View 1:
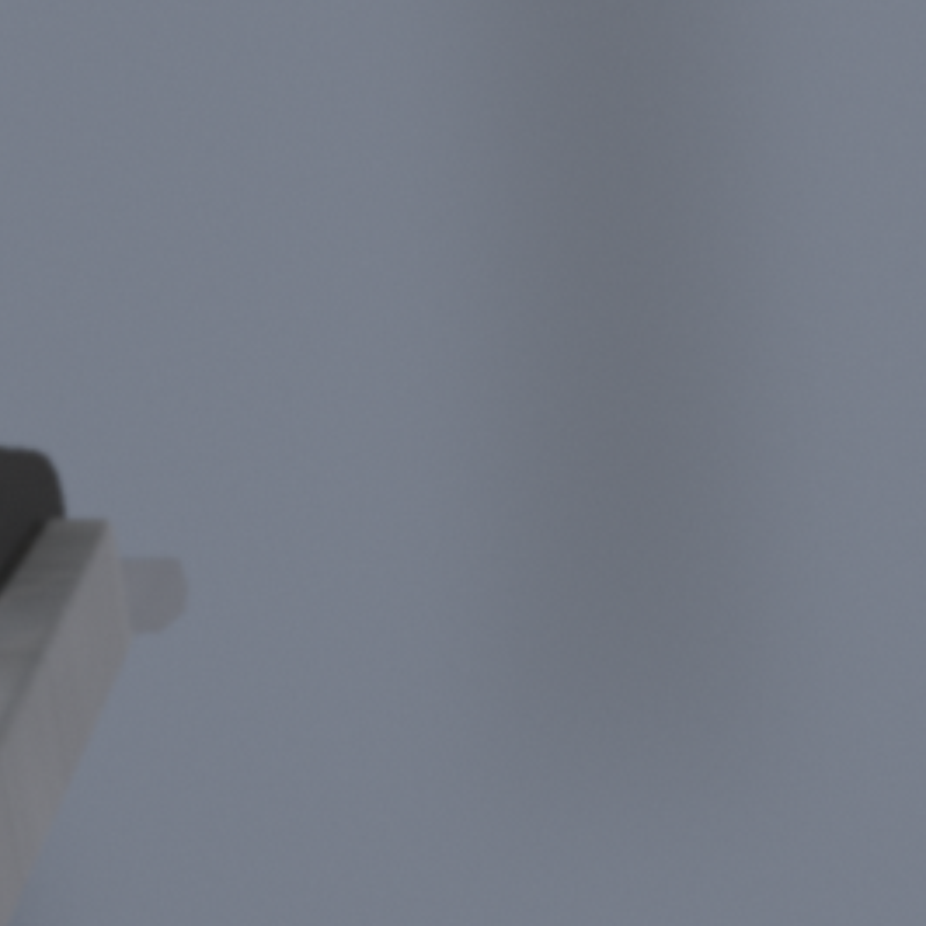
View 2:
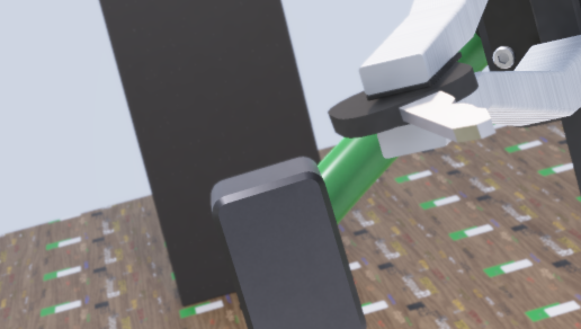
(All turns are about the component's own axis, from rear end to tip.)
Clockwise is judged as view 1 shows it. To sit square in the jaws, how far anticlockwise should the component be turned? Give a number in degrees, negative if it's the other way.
+4
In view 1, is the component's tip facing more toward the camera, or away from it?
Away
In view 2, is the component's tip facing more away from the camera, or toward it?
Toward
